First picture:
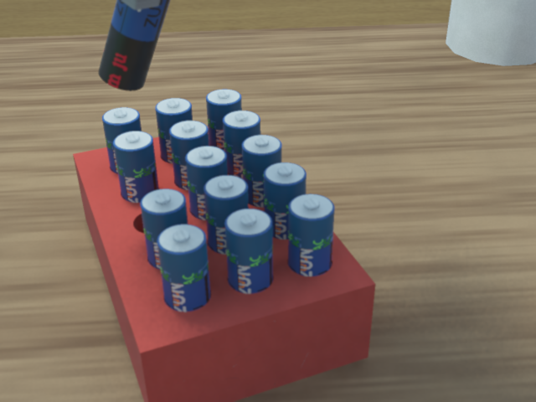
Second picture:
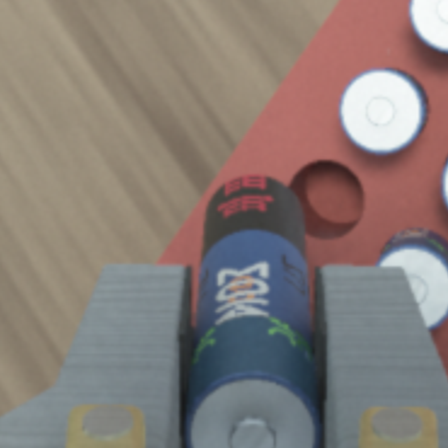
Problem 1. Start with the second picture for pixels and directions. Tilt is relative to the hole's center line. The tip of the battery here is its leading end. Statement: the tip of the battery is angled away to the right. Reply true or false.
false
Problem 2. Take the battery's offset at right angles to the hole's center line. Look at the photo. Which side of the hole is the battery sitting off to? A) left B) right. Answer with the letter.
A
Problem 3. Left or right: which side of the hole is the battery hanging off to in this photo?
left
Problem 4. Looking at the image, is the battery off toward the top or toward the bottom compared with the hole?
It's off toward the top of the image.
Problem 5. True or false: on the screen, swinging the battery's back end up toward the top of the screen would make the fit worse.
False
